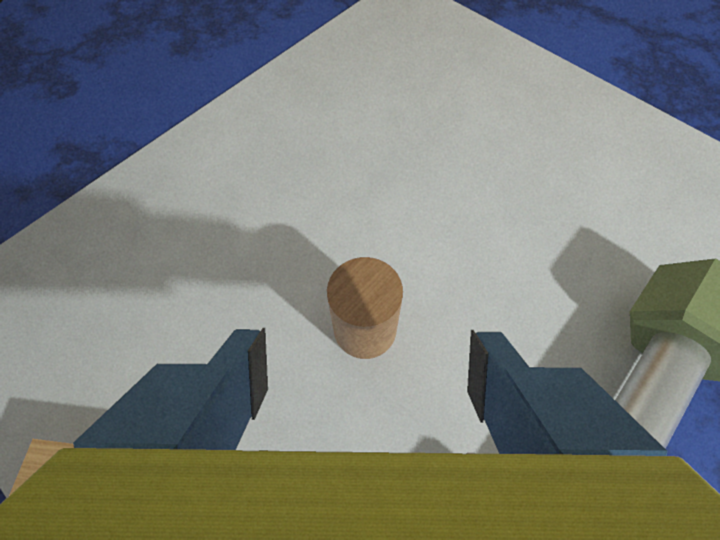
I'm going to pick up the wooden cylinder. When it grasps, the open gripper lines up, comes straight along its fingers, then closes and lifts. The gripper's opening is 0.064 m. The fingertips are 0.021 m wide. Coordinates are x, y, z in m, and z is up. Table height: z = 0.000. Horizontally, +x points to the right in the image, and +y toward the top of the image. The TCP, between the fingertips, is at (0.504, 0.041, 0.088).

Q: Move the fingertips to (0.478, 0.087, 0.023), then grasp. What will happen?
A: A finger hits the wooden cylinder on the way in.

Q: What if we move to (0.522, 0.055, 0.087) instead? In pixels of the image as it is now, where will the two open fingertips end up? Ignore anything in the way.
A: (324, 317) and (518, 319)

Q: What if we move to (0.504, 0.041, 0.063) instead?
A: (280, 377) and (455, 379)

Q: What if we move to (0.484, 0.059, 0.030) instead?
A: (252, 354) and (394, 356)

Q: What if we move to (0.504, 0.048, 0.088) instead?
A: (269, 338) and (466, 339)

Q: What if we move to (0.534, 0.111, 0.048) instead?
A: (362, 235) and (501, 236)

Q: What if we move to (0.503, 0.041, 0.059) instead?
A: (279, 380) and (451, 382)

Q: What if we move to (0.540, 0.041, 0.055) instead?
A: (378, 382) and (547, 384)

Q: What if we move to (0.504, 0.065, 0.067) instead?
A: (283, 313) and (451, 314)
